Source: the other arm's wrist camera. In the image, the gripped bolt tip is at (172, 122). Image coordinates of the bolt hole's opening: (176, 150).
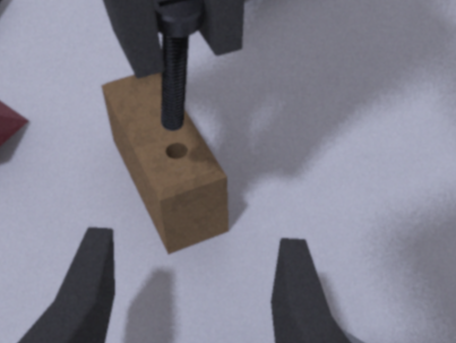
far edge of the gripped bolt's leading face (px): (171, 113)
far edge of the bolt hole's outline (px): (175, 142)
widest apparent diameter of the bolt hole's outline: 22 px
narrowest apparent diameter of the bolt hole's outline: 16 px
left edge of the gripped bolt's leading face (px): (160, 123)
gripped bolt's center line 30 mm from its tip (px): (176, 11)
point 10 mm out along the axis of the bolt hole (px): (173, 120)
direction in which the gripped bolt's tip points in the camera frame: [-0.07, 0.54, 0.84]
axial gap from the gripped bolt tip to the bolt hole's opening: 17.3 mm
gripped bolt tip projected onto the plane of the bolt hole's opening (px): (178, 177)

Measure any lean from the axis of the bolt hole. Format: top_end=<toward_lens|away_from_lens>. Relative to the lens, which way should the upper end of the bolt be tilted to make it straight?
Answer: top_end=away_from_lens

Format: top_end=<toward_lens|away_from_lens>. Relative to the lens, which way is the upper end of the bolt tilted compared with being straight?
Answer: top_end=toward_lens

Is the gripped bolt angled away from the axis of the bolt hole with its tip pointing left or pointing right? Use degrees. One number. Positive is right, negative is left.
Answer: -5

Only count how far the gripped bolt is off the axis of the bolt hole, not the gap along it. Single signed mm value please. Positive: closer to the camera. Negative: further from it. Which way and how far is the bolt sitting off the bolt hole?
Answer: 8.7

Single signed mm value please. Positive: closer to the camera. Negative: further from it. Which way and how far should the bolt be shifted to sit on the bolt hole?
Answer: -8.7
